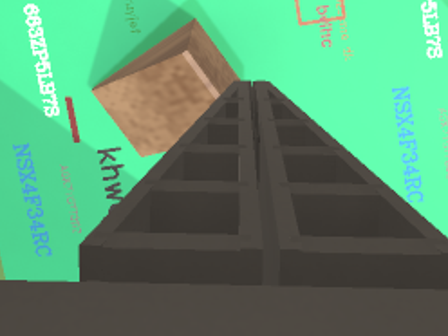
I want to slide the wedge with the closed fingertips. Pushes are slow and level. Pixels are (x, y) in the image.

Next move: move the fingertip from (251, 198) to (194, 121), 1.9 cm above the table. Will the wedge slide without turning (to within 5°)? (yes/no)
yes
